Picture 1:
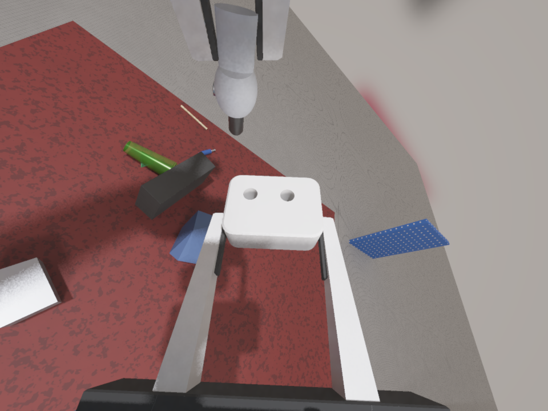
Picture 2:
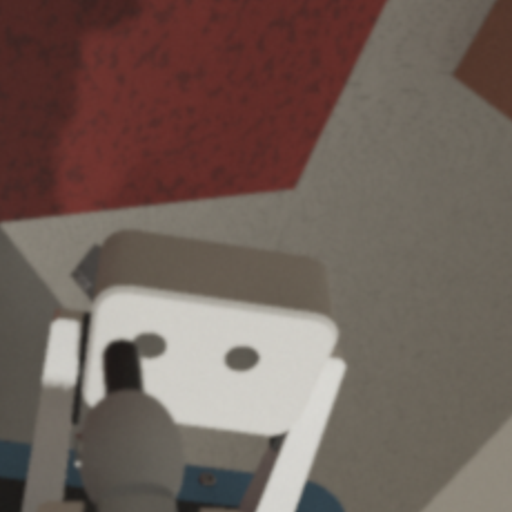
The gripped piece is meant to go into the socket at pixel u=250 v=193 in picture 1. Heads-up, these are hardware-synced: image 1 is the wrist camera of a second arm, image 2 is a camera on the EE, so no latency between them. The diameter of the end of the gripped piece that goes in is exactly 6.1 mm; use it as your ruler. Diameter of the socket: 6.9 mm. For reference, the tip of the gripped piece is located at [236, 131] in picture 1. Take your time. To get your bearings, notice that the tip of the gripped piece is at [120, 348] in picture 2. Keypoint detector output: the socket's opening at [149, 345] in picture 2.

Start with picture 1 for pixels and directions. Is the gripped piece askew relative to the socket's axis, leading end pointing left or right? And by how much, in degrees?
left, 7°

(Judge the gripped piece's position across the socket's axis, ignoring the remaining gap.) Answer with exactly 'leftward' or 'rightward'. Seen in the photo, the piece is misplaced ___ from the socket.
leftward

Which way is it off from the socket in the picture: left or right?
Left

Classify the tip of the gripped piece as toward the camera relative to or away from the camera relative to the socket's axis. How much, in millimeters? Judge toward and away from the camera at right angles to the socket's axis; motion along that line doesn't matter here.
away, 19.0 mm

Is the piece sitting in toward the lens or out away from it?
out

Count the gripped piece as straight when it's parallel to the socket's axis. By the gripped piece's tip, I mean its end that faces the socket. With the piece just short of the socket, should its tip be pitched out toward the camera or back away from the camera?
Out toward the camera

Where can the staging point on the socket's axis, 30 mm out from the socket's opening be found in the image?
[243, 144]

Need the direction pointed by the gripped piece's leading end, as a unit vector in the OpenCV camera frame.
[-0.17, 0.41, 0.90]

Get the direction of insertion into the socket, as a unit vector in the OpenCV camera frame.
[-0.02, 0.52, 0.85]

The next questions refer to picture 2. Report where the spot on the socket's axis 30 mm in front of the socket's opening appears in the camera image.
[141, 472]

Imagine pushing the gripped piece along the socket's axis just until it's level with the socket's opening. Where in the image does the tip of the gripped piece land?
[128, 261]

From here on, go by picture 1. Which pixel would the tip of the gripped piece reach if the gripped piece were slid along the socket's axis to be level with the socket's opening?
[241, 165]

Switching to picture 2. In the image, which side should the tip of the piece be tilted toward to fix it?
Right
